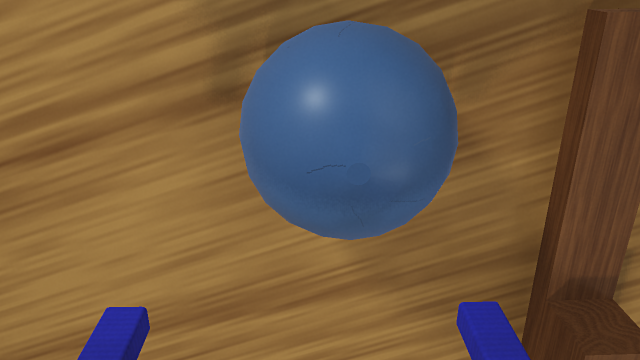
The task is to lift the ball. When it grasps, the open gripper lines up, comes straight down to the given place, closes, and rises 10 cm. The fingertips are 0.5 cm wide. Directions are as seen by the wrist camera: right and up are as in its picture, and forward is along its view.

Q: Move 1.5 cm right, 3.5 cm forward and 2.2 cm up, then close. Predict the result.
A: It slips out as the fingers close.
